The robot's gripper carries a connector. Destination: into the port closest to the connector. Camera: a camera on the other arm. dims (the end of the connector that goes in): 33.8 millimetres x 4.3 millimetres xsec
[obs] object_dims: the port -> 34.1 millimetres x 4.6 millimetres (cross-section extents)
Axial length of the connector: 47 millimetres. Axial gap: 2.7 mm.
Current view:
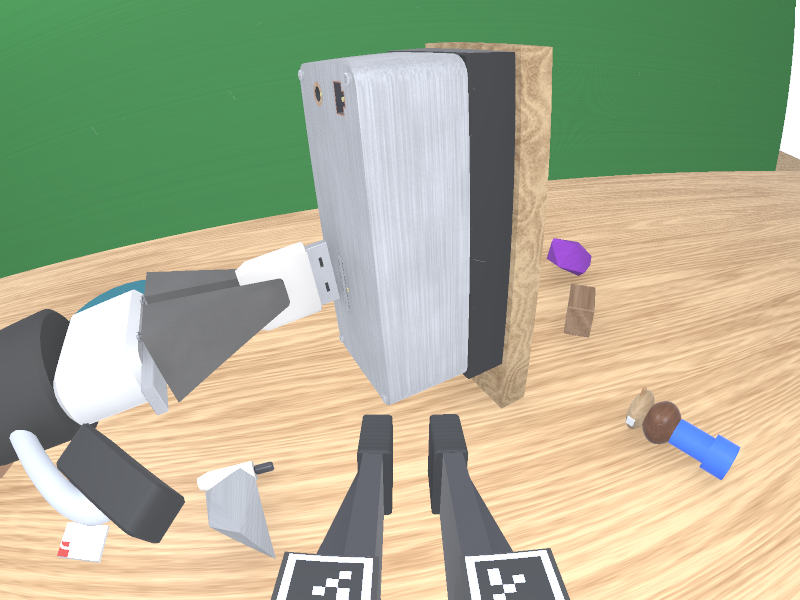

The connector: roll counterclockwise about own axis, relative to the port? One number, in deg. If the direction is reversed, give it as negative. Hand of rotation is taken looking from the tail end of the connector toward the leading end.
0.0

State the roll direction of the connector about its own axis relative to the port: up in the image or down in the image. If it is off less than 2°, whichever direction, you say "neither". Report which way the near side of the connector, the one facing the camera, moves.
neither

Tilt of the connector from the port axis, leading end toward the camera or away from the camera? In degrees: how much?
Toward, 4.2°

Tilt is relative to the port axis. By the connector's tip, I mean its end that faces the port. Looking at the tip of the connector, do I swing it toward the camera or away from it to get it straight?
Away

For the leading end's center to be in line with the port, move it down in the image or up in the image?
Down

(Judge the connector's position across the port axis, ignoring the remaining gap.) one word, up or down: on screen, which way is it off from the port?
up

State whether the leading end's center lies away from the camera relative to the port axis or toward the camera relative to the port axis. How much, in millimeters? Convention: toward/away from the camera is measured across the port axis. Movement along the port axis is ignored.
Away, 2.7 mm

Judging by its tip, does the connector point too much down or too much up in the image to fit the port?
up

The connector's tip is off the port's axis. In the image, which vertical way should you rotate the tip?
Down
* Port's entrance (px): (344, 285)
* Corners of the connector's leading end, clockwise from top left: (324, 238), (326, 242), (340, 298), (338, 294)
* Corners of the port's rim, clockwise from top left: (338, 253), (341, 257), (350, 315), (347, 310)
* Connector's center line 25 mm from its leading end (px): (286, 286)
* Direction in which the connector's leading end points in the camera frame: [0.89, -0.35, 0.28]
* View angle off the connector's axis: 80.1°
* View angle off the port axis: 75.1°
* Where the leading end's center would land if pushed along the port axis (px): (337, 268)
